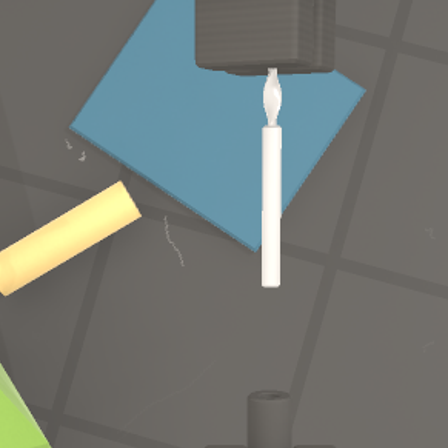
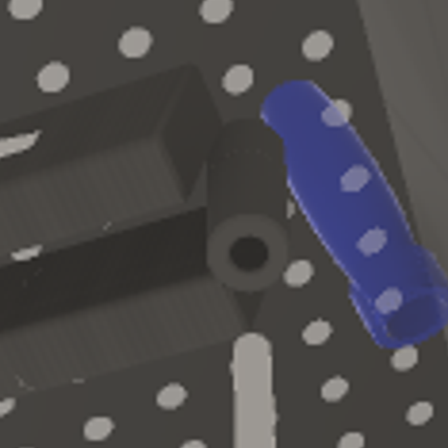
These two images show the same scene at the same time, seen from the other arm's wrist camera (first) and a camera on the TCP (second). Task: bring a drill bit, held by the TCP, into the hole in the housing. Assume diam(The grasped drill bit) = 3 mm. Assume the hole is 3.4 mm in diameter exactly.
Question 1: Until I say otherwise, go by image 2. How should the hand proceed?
It's lined up and straight, so slide it straight in.
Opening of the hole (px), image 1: (269, 395)
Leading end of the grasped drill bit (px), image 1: (270, 286)
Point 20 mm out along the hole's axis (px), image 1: (270, 277)
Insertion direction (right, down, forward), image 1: [0.00, 0.97, 0.23]
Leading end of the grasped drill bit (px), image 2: (252, 348)
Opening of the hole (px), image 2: (249, 255)
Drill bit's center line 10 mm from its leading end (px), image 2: (254, 405)
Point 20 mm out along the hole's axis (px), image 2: (252, 356)
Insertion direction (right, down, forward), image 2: [0.02, -0.43, 0.90]
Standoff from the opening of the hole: 18.4 mm
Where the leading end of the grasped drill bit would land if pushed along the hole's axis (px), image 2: (249, 255)
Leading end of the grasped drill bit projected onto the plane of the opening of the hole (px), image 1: (269, 395)
